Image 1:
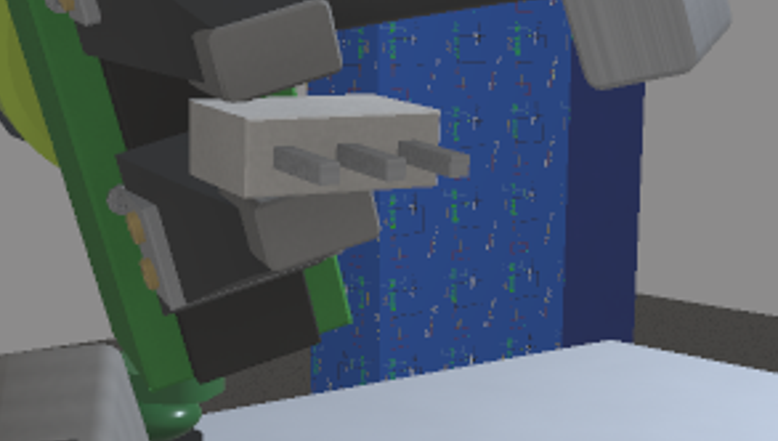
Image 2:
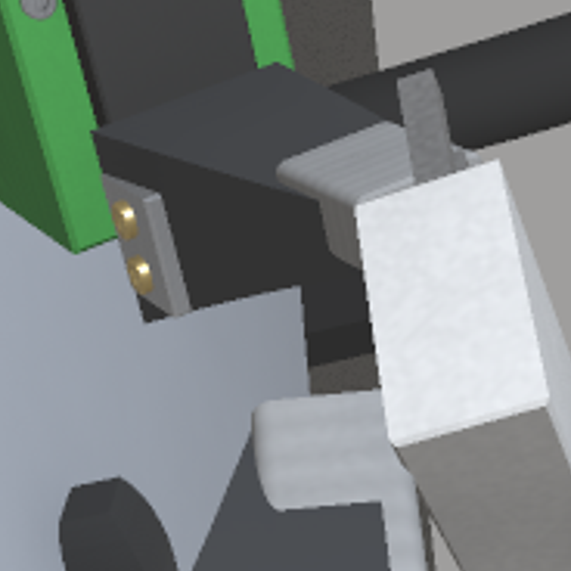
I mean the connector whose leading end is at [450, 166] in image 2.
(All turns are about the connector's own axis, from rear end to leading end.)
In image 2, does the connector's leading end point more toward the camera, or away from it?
Away
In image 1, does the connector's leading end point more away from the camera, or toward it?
Toward
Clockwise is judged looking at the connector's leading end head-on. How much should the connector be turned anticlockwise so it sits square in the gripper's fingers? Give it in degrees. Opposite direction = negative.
16
